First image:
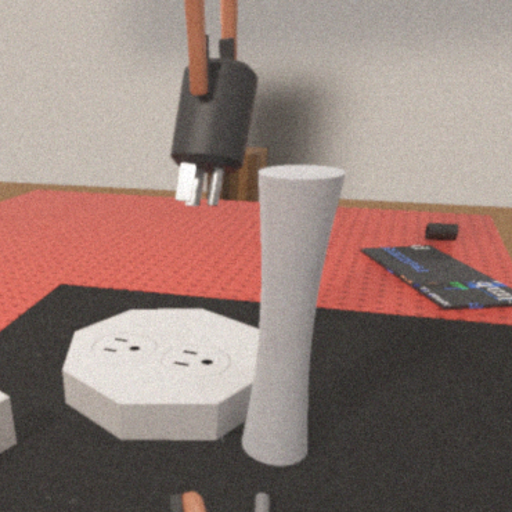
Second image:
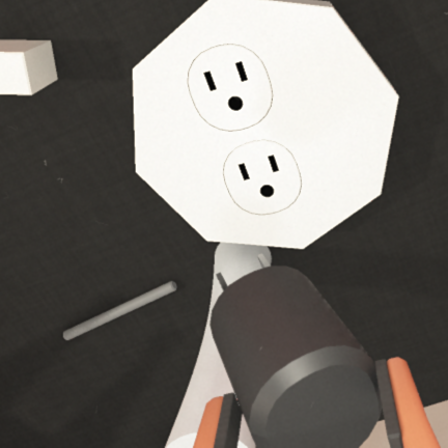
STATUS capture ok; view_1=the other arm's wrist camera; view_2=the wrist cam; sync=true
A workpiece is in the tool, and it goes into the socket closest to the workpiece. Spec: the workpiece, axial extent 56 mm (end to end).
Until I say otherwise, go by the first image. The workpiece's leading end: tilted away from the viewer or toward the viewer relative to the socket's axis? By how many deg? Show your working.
If it were straight, the workpiece would be seen about 78° from end-on
It's seen about 97° from end-on
Its back end leans 97 - 78 = 19° away from the viewer, so its leading end points toward the viewer
Answer: toward, 19°
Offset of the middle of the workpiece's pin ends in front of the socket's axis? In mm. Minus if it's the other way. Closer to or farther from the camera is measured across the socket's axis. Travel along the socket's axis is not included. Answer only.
0.1
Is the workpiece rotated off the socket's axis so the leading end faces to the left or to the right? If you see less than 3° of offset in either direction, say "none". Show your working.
Leading end at [199, 204]
50 mm back along its center line: [219, 84]
If it were straight, that would be at [201, 76]
The difference has a component of 18.7 px to the right
At about 2.5 px/mm, that's 18.7 / 2.5 = 7.5 mm
Its back end leans asin(7.5 / 50) = 9° that way, so its leading end points to the left
Answer: left
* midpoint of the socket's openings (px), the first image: [195, 359]
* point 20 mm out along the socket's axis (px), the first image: [196, 323]
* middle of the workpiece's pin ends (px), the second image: [247, 285]
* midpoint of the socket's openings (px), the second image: [262, 178]
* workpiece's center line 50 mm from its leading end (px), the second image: [313, 400]
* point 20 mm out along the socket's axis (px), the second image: [259, 199]
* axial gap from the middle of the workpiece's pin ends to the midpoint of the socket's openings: 76.4 mm
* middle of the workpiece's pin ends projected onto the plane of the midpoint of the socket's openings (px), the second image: [262, 179]
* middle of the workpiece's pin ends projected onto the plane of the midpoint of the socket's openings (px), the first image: [196, 360]
